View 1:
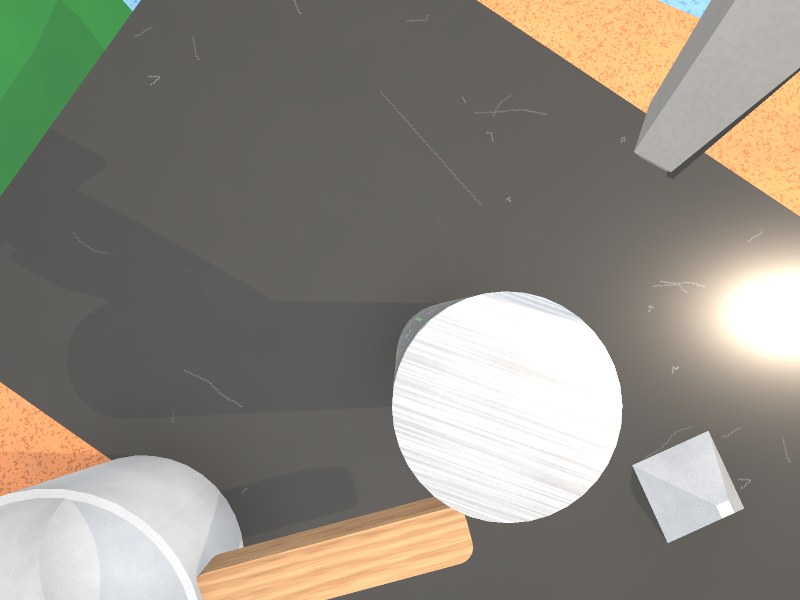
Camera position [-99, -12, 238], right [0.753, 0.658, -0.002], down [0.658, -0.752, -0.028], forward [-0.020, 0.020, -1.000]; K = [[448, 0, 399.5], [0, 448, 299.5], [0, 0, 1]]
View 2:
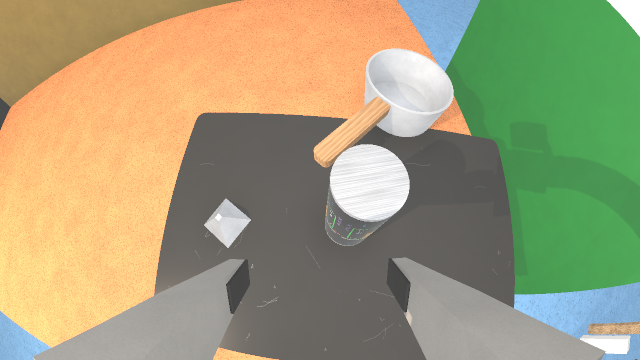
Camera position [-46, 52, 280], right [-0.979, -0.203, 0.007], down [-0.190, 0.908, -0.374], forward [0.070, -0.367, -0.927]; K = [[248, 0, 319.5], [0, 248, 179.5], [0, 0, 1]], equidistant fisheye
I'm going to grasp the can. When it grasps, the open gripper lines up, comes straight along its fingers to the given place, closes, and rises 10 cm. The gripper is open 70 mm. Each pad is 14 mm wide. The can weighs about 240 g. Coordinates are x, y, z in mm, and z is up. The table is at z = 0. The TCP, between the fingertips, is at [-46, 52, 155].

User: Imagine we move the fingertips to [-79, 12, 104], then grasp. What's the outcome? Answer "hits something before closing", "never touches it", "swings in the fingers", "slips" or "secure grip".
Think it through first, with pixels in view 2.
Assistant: Open fingertips: [327, 229] and [418, 226]
Their height above the table: 104 mm
Way in: clear.
The fingers overlap it by 15 mm from their tips.
They meet a corner or a slope.
That's too steep for friction to hold.
Answer: slips

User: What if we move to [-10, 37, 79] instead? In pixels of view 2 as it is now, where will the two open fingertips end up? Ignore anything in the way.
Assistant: [238, 245] and [322, 246]

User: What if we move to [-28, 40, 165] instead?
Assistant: [216, 238] and [360, 239]
